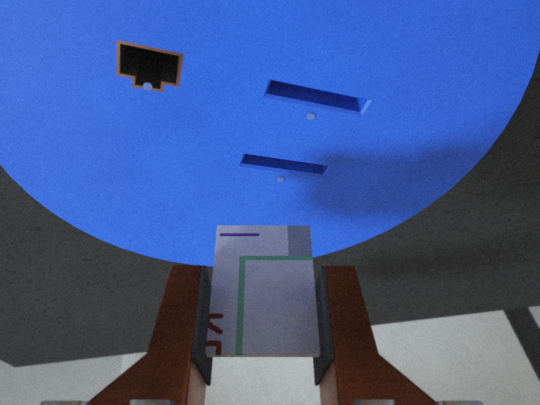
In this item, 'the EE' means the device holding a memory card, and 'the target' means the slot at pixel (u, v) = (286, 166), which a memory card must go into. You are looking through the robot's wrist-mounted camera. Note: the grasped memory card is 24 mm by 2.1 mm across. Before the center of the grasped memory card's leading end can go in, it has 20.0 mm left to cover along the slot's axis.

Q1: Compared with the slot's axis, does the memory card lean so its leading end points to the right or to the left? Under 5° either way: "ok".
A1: Right

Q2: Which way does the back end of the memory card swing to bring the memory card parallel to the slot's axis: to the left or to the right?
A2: Right

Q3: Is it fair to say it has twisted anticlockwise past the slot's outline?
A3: Yes

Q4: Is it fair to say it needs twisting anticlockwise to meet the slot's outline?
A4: No

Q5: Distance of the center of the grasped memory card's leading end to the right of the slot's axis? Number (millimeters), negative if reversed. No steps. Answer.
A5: -8.7

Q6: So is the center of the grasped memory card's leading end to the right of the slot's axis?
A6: No

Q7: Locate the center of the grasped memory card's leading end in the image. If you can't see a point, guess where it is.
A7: (263, 226)

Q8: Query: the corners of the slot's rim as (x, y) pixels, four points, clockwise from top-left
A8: (245, 155), (328, 167), (323, 176), (242, 165)

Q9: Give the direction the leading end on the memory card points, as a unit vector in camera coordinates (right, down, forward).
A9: [0.00, -0.80, 0.60]

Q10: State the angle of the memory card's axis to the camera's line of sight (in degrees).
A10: 58°

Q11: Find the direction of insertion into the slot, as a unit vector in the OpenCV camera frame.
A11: [-0.10, -0.77, 0.63]

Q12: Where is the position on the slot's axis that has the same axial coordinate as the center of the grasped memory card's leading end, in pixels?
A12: (296, 221)

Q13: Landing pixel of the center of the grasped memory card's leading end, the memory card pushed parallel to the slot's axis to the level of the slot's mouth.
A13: (256, 170)

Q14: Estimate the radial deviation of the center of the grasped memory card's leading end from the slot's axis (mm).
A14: 8.7 mm
